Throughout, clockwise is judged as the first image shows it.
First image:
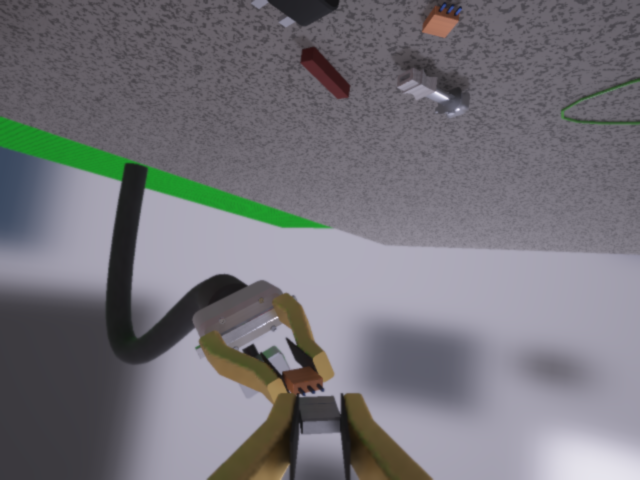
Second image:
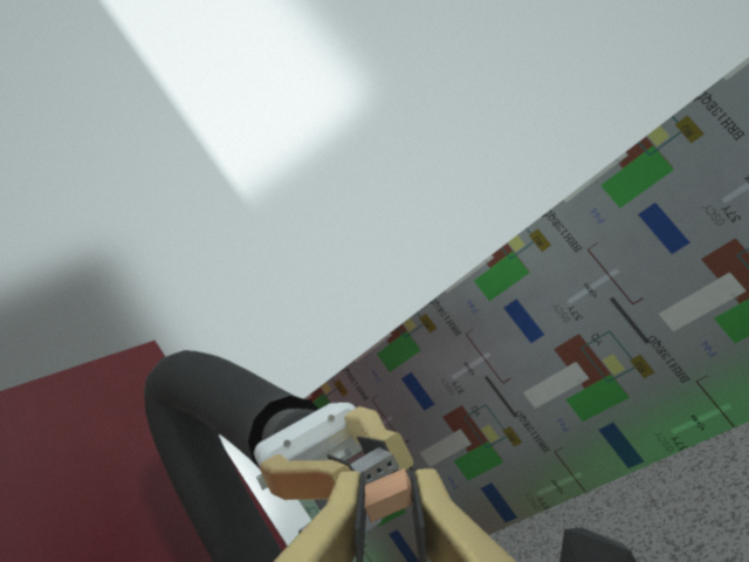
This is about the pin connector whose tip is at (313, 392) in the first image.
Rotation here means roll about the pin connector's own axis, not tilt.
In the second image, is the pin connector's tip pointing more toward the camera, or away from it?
Away
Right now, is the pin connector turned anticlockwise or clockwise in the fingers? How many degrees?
Clockwise, 22 degrees
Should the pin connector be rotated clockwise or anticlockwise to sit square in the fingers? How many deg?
Anticlockwise, 22 degrees
